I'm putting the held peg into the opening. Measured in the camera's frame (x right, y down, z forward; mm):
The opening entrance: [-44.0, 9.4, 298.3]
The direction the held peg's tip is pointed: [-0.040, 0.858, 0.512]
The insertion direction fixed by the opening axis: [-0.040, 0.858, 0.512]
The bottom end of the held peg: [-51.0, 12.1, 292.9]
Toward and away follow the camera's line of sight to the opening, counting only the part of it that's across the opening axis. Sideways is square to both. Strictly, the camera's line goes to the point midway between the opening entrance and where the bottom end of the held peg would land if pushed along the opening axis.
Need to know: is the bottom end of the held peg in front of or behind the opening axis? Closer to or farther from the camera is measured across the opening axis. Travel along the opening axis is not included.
in front

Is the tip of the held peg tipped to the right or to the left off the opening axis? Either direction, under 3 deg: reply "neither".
neither

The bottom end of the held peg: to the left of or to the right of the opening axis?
left
